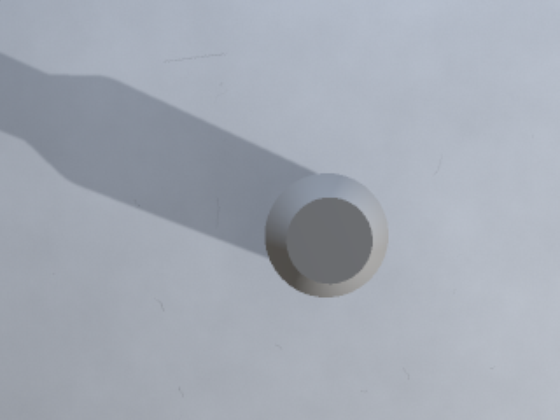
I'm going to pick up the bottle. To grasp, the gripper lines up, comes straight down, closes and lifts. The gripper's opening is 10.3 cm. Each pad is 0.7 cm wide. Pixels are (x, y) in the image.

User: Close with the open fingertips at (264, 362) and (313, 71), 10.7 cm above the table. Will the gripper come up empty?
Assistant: Yes
